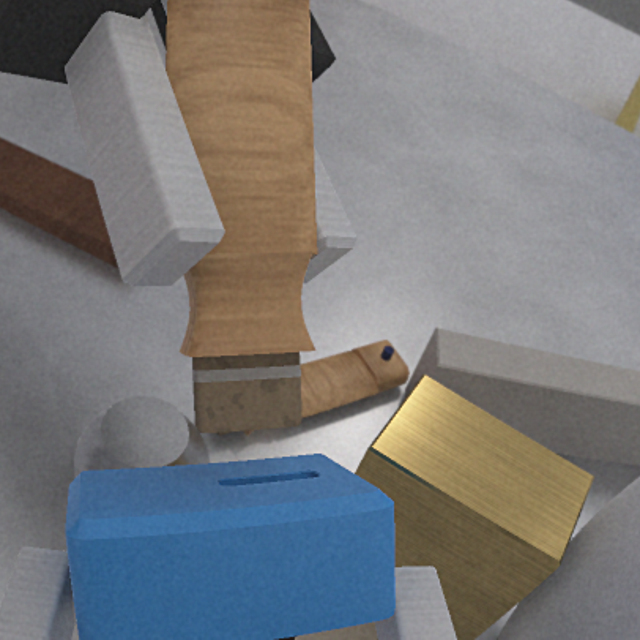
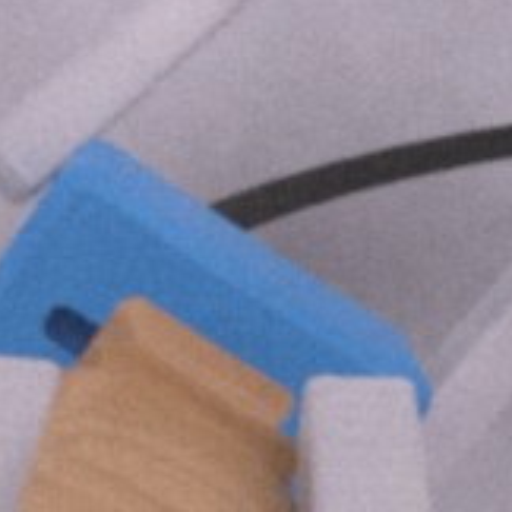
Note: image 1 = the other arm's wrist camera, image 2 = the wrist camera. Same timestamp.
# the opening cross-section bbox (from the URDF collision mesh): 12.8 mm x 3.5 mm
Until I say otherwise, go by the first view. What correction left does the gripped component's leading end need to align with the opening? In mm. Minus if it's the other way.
-2.1
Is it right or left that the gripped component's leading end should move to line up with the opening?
Right
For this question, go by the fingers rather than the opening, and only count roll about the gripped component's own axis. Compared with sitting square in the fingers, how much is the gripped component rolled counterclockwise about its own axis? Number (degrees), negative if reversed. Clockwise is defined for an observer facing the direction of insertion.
-31
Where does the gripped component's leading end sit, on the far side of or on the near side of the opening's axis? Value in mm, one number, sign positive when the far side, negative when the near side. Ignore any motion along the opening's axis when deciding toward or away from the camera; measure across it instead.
-6.3
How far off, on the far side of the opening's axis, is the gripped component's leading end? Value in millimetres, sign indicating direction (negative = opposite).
-6.3
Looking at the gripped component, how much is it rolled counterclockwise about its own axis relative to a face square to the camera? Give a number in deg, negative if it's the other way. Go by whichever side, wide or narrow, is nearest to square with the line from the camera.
12
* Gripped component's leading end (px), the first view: [249, 427]
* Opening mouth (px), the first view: [269, 478]
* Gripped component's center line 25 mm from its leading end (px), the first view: [242, 212]
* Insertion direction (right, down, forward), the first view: [0.03, 1.00, -0.07]
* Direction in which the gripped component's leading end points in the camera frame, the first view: [0.03, 1.00, -0.07]
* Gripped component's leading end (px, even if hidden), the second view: [182, 357]
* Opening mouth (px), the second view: [111, 359]
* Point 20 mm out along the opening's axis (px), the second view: [94, 441]
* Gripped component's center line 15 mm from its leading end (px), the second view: [179, 422]
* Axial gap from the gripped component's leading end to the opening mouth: 7.9 mm
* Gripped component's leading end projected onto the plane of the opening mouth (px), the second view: [183, 330]
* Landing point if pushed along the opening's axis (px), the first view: [252, 492]
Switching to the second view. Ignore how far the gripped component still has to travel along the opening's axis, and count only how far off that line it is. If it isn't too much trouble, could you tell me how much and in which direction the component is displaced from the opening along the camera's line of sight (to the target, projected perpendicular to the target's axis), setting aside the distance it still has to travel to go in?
3.5 mm toward the camera
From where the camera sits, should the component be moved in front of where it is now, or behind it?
behind
